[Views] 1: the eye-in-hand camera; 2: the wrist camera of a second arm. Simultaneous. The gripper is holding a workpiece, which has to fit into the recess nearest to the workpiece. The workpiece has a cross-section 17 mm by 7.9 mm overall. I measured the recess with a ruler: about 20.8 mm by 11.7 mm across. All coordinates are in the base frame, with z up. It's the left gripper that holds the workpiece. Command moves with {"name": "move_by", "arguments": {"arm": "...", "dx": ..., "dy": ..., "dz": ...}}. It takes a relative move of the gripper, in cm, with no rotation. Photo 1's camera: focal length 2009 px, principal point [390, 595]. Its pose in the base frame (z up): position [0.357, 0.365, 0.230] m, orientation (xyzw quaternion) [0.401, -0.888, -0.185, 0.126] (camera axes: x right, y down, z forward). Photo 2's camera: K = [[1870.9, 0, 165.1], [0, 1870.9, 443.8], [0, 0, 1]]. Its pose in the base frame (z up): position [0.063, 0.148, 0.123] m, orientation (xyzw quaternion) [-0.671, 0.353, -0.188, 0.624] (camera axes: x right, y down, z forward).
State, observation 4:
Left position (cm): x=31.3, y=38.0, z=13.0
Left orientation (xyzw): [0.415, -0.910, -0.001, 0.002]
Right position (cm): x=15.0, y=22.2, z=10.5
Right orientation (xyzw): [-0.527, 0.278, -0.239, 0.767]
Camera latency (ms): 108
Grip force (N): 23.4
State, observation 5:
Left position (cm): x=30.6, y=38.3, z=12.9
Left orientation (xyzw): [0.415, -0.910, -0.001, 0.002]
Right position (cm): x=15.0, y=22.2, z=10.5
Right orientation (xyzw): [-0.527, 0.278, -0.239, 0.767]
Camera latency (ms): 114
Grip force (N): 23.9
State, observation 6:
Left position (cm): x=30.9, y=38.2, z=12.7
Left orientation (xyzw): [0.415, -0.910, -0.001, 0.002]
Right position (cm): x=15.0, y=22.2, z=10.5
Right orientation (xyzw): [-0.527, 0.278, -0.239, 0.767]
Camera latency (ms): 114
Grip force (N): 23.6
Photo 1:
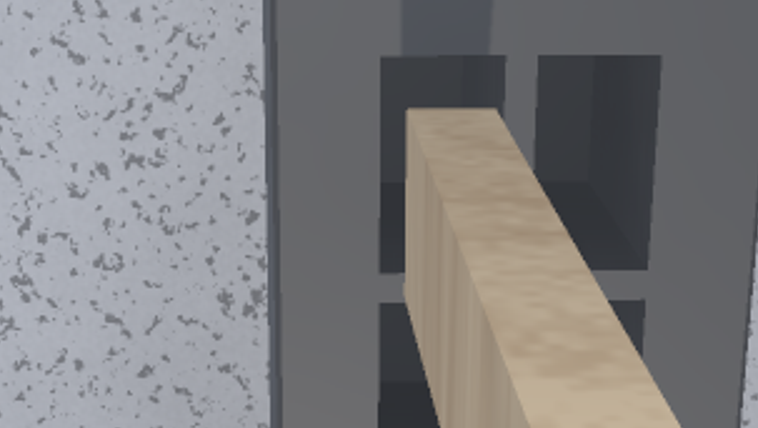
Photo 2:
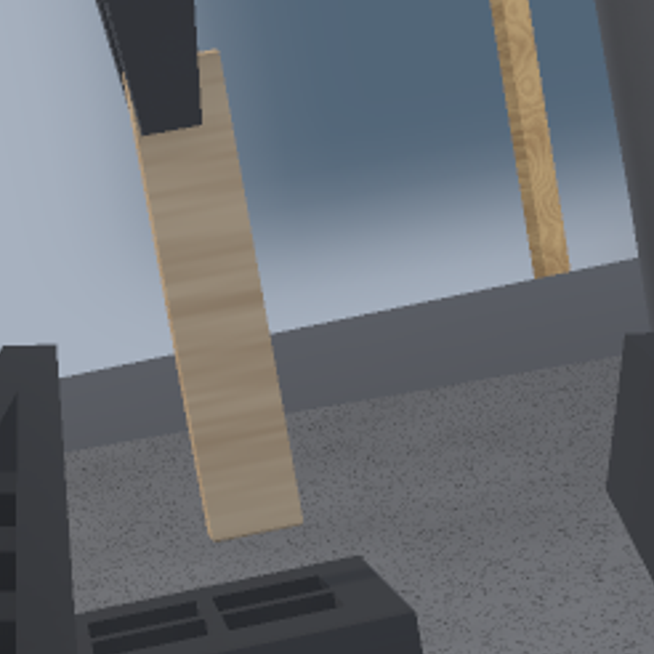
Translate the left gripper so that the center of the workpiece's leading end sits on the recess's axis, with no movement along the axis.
{"name": "move_by", "arguments": {"arm": "left", "dx": 0.0, "dy": -0.1, "dz": 0.0}}
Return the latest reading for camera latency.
114 ms
